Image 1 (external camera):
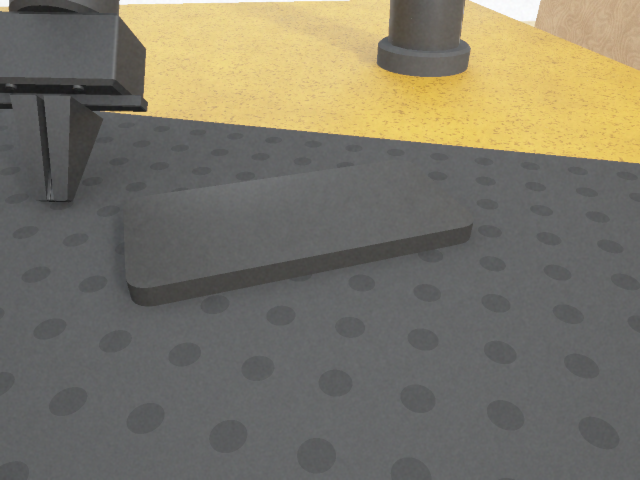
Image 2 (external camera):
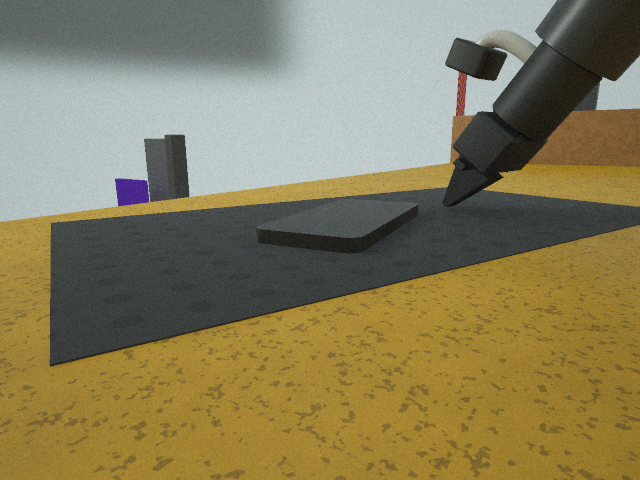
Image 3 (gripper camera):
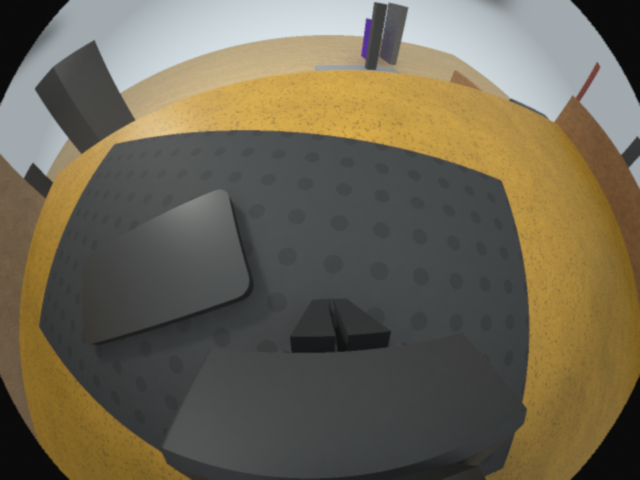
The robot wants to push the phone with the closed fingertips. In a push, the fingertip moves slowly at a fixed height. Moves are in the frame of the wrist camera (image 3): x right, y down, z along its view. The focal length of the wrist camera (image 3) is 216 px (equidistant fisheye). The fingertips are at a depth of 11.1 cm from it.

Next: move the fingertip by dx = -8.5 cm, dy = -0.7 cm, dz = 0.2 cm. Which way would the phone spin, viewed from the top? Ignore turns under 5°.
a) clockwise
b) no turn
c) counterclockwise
b

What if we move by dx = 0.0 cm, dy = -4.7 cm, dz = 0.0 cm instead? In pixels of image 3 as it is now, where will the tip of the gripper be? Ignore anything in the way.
(329, 213)

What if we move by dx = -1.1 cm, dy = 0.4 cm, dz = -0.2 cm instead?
(308, 311)

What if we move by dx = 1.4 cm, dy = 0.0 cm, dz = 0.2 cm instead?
(354, 301)
